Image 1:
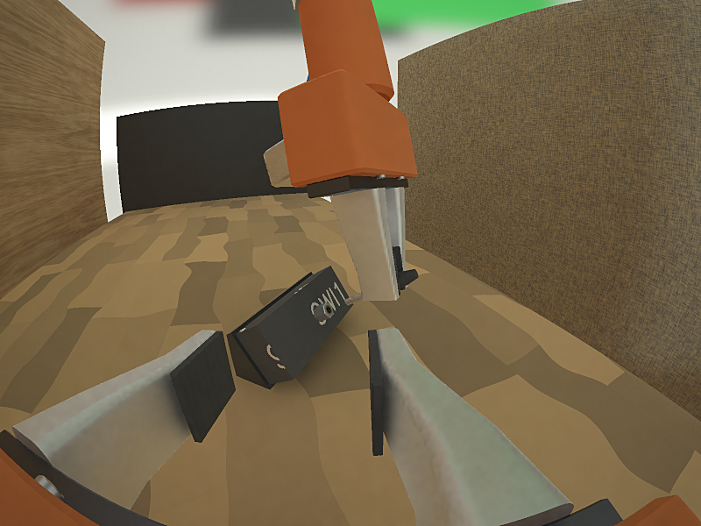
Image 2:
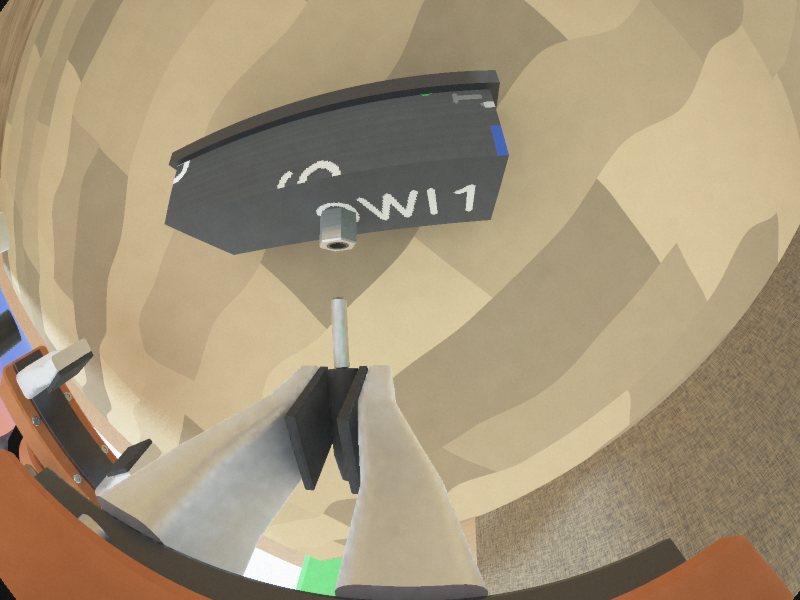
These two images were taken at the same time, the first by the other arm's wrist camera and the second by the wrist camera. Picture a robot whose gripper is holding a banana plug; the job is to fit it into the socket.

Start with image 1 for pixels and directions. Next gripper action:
It's lined up and straight, so guide it straight in.
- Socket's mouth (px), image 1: (328, 309)
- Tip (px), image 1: (346, 302)
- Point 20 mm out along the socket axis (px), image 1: (354, 299)
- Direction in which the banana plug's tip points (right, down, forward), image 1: [-0.80, 0.39, 0.47]
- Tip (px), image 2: (338, 297)
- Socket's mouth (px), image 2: (337, 245)
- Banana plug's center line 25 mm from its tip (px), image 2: (344, 396)
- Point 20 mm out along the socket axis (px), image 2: (339, 321)
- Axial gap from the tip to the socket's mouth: 14 mm
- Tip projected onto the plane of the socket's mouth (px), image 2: (337, 245)
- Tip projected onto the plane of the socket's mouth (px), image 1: (328, 309)
